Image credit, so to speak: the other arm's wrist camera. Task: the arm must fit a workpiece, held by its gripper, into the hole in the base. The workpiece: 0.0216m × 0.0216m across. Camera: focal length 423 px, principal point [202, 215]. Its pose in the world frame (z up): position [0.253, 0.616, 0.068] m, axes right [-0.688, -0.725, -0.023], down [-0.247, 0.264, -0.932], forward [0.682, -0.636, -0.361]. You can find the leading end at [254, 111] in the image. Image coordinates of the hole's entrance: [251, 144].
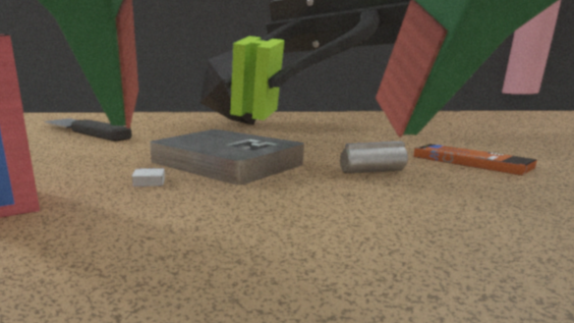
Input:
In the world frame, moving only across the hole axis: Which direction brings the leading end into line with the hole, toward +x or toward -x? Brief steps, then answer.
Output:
Move to the right ≈ -1.5 mm, along [-0.77, -0.64, 0.00]
Move away from the viewer ≈ -6.1 mm, along [0.64, -0.77, 0.00]
x: -1.5 × -0.77 + -6.1 × 0.64 = -2.7 mm
=> -x

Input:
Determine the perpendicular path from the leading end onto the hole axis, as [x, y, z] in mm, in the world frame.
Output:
[-2.8, 5.6, 0.0]

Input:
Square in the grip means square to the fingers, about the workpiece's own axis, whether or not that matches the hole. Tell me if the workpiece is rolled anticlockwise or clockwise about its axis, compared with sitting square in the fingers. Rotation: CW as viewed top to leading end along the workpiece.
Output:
anticlockwise

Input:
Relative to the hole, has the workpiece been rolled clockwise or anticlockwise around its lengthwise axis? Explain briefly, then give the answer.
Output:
Across its leading end, its midline runs from [238, 108] to [270, 114]
Matched to the hole, that would run from [241, 107] to [267, 116]
So it's rolled about 17° anticlockwise
=> anticlockwise

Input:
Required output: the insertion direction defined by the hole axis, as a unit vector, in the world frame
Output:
[0.00, 0.00, -1.00]

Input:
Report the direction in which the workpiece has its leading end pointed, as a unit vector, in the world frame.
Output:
[0.18, -0.14, -0.97]

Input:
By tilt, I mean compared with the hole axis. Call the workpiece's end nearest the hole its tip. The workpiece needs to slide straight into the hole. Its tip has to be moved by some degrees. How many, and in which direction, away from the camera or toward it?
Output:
13 degrees, toward the camera.
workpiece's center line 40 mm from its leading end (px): [259, 43]
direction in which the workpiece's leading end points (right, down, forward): [0.00, 0.83, 0.56]
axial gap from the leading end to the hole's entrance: 19.2 mm
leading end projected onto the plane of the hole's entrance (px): [253, 142]
